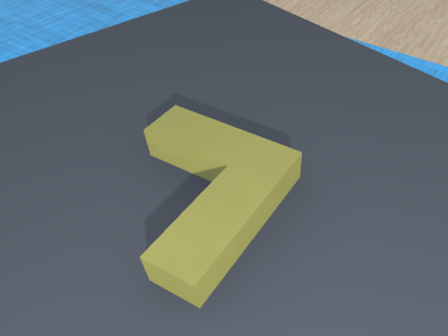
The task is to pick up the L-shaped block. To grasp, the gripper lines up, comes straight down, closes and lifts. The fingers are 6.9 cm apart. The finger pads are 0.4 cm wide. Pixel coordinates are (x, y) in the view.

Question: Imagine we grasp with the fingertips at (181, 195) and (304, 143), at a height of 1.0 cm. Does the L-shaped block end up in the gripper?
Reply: Yes.
